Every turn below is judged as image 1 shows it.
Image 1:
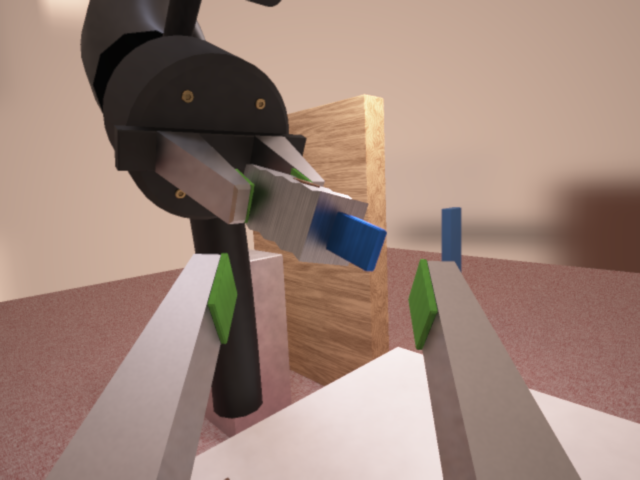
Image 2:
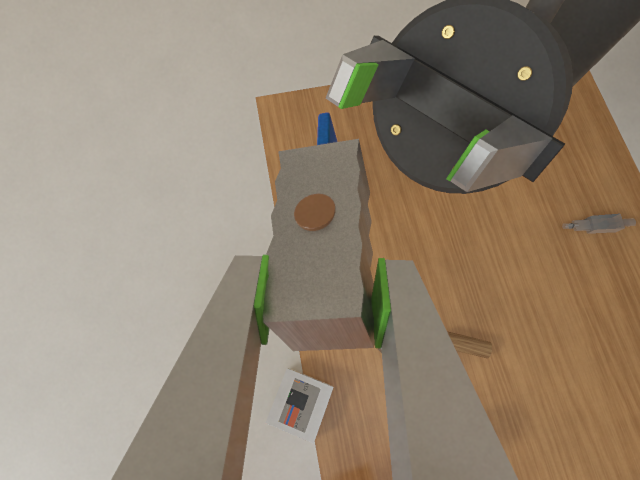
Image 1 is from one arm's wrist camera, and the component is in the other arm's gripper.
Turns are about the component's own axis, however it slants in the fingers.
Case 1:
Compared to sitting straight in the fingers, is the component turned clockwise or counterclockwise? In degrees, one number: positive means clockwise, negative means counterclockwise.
14.0
